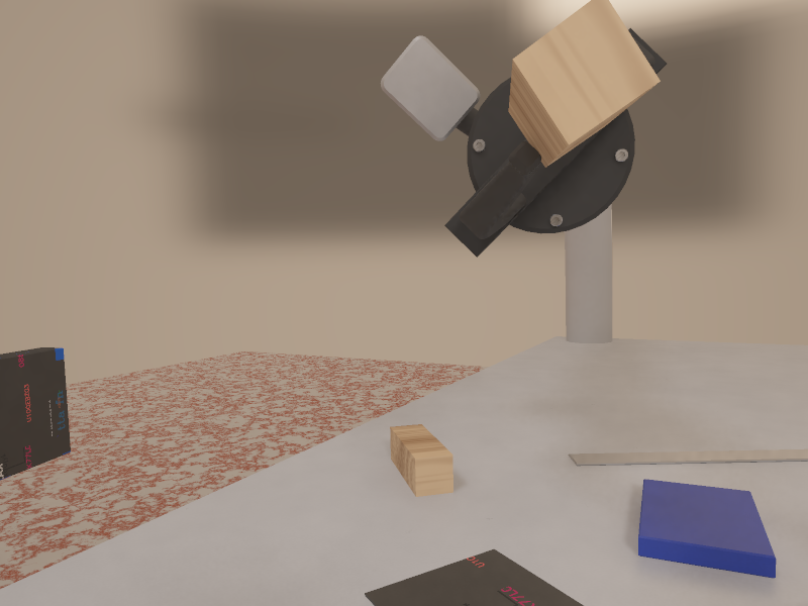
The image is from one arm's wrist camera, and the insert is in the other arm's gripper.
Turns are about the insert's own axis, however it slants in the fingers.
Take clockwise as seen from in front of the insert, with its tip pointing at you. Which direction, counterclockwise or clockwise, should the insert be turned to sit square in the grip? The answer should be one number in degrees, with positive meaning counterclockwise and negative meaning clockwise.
11.8

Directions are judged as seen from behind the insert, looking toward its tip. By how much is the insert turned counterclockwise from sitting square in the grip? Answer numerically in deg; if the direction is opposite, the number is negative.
11.8
